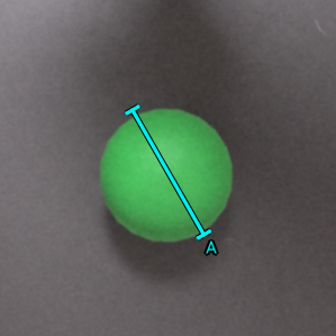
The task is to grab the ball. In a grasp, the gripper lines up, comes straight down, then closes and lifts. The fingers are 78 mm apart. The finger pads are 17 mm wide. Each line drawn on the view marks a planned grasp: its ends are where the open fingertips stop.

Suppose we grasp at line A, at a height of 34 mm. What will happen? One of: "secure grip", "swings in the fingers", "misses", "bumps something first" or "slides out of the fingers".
secure grip
